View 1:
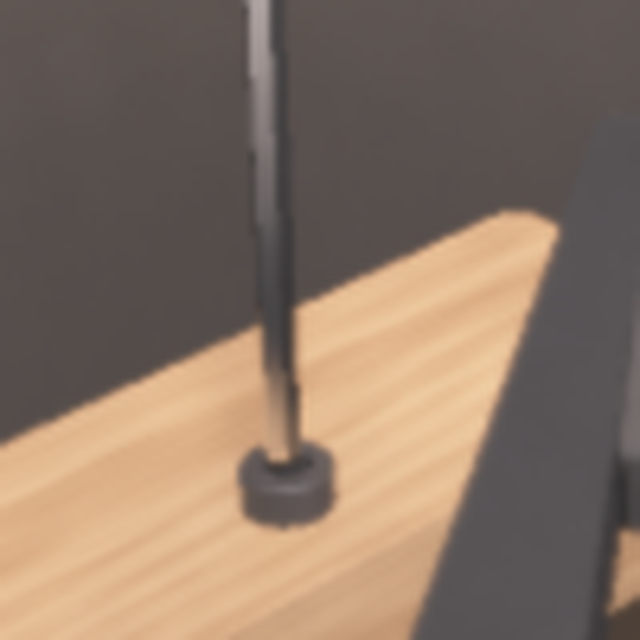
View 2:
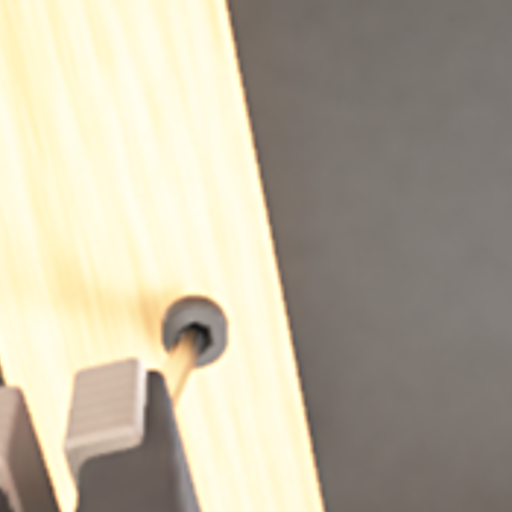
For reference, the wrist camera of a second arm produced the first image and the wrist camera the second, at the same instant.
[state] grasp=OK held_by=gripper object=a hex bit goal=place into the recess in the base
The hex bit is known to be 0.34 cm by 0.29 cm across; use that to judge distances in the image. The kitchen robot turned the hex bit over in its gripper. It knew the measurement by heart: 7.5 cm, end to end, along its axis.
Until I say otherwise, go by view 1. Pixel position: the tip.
(282, 455)

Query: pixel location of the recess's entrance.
(286, 461)

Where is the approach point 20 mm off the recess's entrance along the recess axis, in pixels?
(277, 258)

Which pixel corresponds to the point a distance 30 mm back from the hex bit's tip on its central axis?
(269, 120)

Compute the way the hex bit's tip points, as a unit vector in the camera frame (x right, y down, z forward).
[-0.03, 0.95, 0.30]

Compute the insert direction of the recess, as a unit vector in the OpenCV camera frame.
[-0.06, 0.89, 0.45]

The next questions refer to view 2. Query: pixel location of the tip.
(190, 340)

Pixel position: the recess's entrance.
(195, 338)

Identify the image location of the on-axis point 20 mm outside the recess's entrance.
(197, 405)

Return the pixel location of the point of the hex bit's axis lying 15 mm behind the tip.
(172, 379)

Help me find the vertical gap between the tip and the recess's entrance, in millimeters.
0.4 mm

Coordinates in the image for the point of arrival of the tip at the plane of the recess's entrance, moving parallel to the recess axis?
(190, 338)

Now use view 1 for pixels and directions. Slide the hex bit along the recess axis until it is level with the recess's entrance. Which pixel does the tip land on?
(283, 459)

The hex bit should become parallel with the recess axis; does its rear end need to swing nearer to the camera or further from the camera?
Nearer

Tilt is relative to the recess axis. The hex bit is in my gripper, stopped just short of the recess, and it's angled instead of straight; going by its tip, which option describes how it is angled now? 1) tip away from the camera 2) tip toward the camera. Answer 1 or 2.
2
